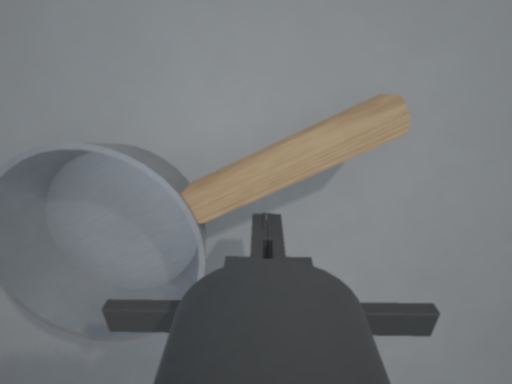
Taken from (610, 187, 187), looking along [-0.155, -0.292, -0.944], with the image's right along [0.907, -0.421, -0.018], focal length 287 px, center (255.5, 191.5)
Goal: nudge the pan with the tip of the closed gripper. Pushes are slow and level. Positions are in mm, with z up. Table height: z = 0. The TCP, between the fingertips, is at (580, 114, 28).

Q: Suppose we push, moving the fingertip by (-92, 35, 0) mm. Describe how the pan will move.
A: It slides along with almost no turn.
